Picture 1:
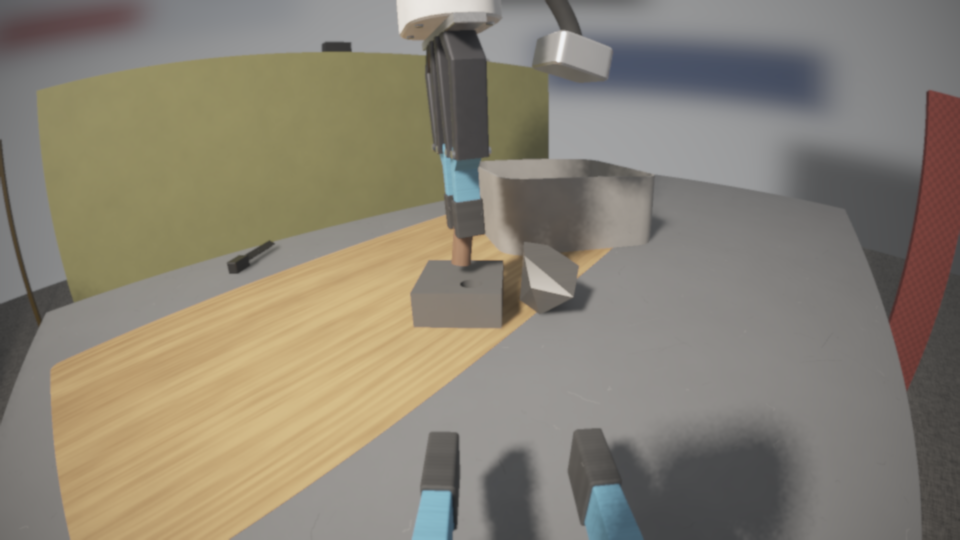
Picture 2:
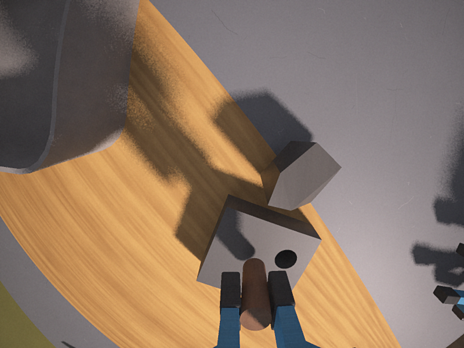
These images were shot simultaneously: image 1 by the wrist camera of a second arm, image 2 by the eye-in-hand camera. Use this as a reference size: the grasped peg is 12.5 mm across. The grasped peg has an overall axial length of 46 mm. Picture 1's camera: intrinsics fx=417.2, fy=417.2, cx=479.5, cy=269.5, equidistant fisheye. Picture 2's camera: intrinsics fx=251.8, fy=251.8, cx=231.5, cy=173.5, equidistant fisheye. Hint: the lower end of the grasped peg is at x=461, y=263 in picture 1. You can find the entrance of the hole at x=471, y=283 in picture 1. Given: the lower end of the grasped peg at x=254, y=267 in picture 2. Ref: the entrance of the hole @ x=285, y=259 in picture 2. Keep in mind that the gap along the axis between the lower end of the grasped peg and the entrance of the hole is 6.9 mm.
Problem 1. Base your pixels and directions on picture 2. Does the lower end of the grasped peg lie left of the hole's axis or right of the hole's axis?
left

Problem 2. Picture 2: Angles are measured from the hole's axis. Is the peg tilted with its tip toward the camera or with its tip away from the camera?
It's tilted 7° with its tip away from the camera.

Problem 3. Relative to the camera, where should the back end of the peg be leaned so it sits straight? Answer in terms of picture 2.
Away from the camera
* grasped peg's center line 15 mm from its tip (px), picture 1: x=462, y=240
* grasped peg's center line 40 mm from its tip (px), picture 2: x=255, y=310
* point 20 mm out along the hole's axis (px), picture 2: x=292, y=279
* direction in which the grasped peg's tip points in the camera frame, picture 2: [0.06, -0.10, 0.99]
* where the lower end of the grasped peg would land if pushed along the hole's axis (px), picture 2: x=253, y=261
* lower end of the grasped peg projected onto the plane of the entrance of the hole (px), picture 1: x=461, y=273

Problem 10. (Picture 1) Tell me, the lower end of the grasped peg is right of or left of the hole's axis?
left

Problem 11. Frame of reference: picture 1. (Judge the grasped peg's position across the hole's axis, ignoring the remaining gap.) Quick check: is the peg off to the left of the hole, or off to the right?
It's off to the left.
